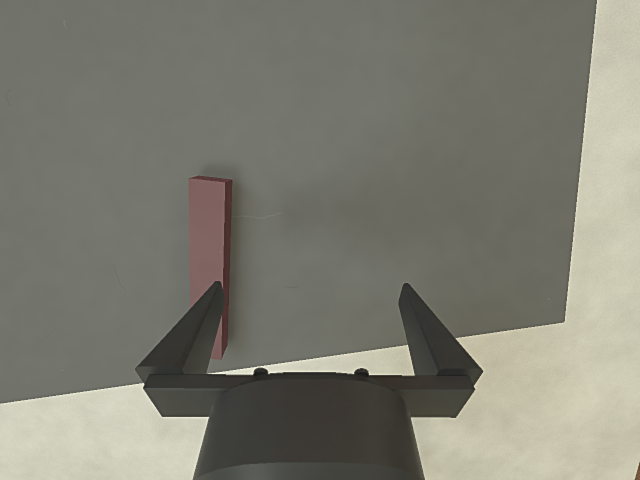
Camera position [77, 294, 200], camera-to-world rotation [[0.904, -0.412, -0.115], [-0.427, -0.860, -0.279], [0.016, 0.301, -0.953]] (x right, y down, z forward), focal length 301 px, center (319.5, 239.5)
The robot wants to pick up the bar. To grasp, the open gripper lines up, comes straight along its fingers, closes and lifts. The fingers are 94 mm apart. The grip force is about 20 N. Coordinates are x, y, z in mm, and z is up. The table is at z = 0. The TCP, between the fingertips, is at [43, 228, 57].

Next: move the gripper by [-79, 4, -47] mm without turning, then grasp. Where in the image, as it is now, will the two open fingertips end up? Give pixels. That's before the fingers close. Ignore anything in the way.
[142, 299] and [276, 300]

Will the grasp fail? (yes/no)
no
